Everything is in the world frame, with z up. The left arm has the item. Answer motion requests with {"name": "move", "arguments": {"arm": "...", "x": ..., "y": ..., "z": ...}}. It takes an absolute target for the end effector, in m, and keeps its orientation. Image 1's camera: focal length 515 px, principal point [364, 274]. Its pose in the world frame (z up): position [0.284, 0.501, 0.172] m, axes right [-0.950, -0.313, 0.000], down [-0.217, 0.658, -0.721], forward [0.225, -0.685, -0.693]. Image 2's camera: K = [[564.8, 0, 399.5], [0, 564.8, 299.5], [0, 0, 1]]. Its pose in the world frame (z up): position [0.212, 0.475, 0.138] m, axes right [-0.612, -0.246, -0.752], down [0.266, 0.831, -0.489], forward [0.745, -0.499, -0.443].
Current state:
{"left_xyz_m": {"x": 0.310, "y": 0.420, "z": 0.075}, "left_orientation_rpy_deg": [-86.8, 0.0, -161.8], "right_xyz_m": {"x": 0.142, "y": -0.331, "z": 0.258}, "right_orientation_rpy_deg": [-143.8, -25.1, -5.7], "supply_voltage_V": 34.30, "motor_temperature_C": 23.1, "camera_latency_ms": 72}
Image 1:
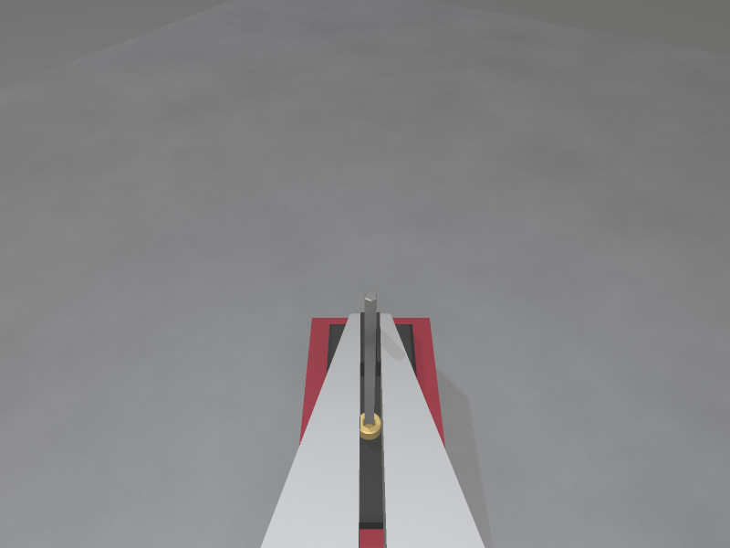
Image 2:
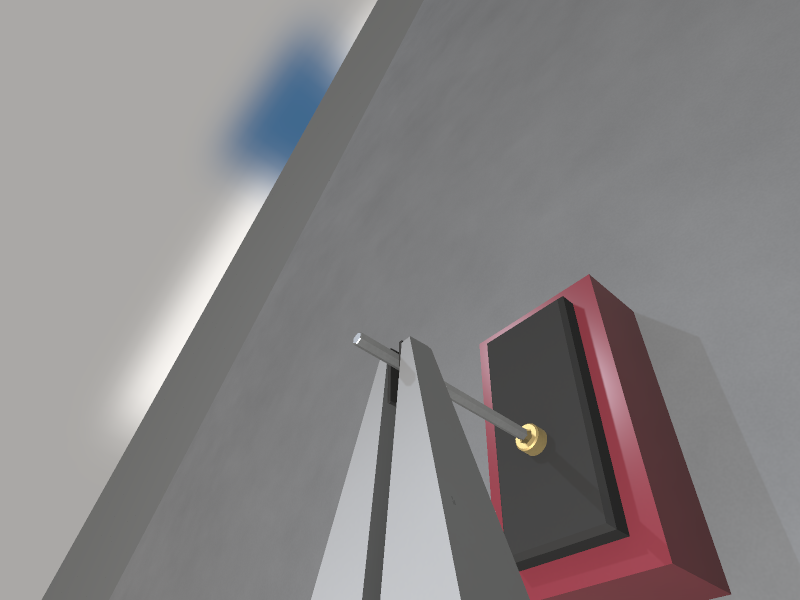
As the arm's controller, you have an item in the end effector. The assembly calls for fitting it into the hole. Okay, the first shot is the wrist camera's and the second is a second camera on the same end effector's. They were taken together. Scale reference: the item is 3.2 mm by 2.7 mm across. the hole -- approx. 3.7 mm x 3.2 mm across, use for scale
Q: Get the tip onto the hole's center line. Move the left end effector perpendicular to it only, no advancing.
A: {"name": "move", "arguments": {"arm": "left", "x": 0.310, "y": 0.420, "z": 0.075}}
